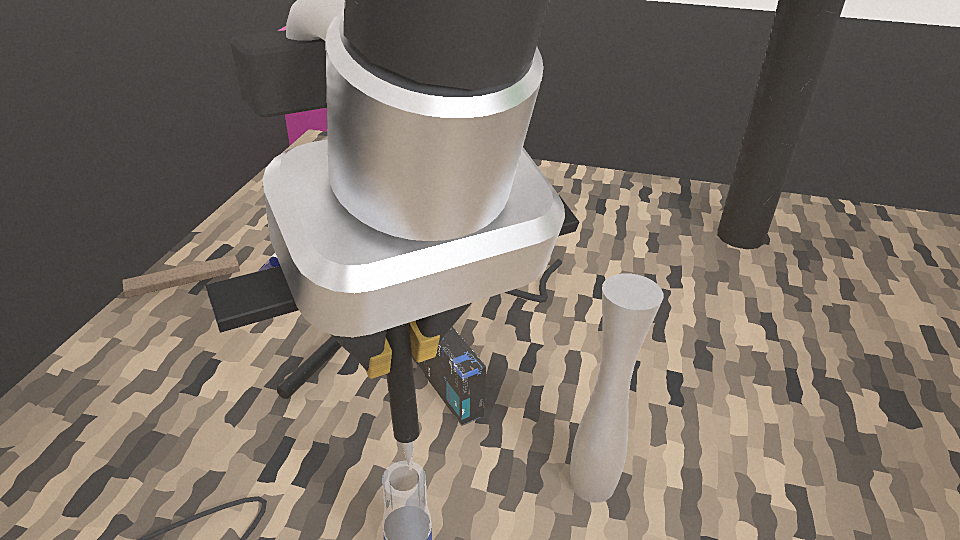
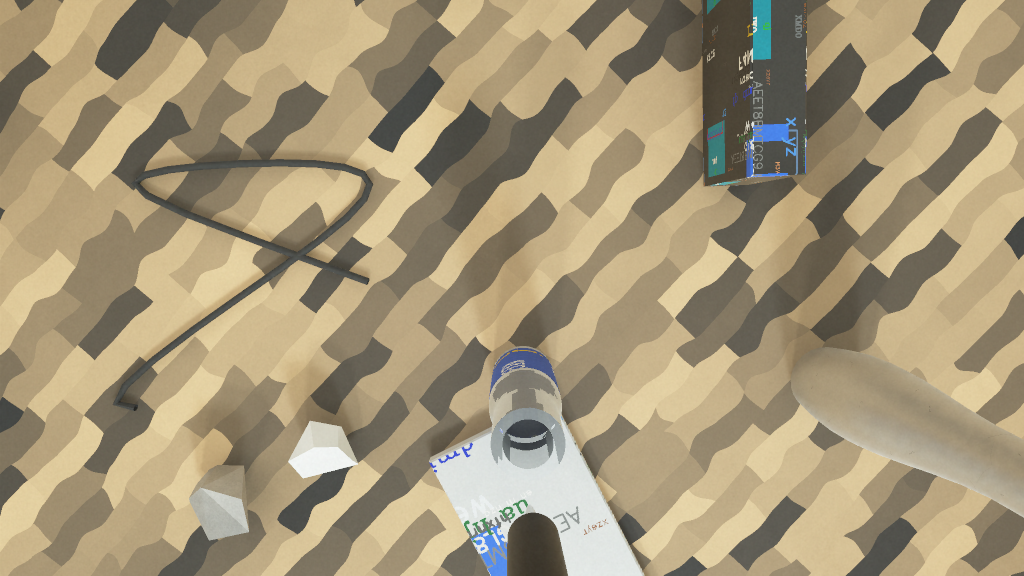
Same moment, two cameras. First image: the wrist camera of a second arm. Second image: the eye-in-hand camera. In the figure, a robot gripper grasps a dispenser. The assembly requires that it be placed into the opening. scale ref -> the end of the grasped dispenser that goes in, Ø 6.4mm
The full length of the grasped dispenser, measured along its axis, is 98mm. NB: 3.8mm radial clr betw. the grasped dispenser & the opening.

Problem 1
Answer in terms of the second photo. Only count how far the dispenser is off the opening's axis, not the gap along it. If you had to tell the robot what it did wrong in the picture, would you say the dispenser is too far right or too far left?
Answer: I'd say it's too far left.
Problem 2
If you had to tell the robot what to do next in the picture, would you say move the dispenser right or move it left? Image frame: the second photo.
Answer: I'd say move it right.
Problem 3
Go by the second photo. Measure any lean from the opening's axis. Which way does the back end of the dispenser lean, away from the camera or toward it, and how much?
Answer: Toward the camera, 7 degrees.
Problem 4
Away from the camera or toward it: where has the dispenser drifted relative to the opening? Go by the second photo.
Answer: Away from it
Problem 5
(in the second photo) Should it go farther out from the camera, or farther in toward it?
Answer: Farther in toward the camera, 9.3 mm.
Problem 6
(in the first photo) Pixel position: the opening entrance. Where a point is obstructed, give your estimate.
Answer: (404, 478)
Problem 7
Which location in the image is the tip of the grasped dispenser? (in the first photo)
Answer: (410, 469)
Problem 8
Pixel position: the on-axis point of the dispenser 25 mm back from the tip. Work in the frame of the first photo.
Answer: (405, 426)
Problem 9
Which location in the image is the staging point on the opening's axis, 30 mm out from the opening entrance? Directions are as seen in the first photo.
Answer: (401, 435)
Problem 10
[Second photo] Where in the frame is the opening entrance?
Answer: (528, 444)
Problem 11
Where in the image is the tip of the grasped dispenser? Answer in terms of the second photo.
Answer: (529, 506)
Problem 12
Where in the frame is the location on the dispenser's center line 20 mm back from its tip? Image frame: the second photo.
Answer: (533, 537)
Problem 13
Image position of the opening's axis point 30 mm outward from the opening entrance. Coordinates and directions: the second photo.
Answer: (531, 491)
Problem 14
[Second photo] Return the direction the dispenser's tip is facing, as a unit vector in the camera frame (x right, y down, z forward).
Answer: [-0.01, 0.03, 1.00]
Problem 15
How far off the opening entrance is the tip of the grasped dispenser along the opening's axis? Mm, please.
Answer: 17.8 mm
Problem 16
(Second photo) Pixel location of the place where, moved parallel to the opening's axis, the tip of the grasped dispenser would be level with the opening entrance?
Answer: (527, 477)
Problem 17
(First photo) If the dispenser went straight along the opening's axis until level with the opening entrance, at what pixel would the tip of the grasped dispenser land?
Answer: (412, 493)
